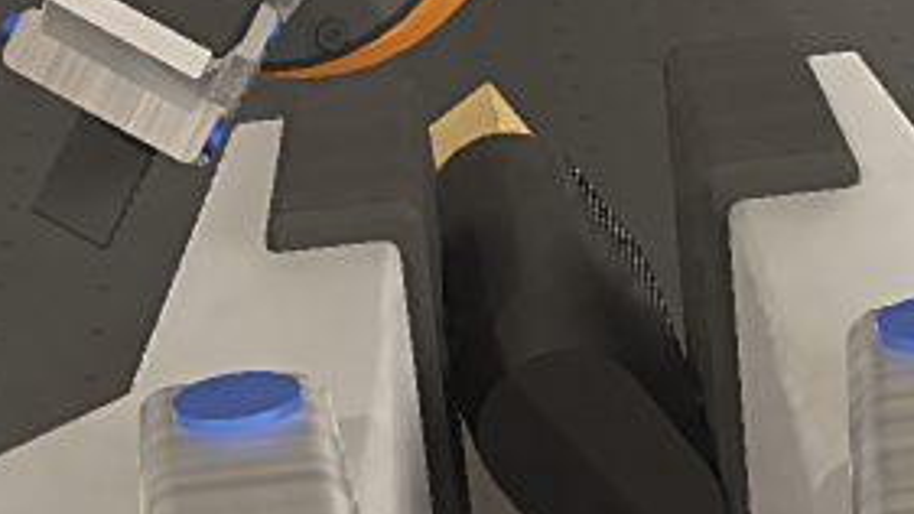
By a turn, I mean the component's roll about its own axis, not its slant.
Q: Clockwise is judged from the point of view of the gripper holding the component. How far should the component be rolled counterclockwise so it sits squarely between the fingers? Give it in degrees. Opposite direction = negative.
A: -32
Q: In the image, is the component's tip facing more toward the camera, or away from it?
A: away
